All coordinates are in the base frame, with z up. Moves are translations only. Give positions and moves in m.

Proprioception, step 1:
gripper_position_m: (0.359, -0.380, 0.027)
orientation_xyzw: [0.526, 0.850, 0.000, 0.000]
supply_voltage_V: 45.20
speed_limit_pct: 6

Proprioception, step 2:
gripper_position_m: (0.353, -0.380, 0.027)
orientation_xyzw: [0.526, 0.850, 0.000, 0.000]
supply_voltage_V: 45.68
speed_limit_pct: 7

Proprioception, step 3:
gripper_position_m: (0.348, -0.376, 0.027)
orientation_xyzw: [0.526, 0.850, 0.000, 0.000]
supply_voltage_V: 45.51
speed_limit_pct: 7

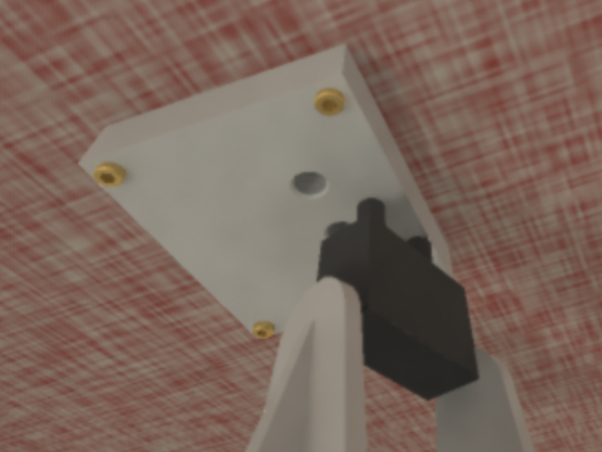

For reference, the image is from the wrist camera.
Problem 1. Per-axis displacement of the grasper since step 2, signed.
(-0.005, 0.004, 0.000)
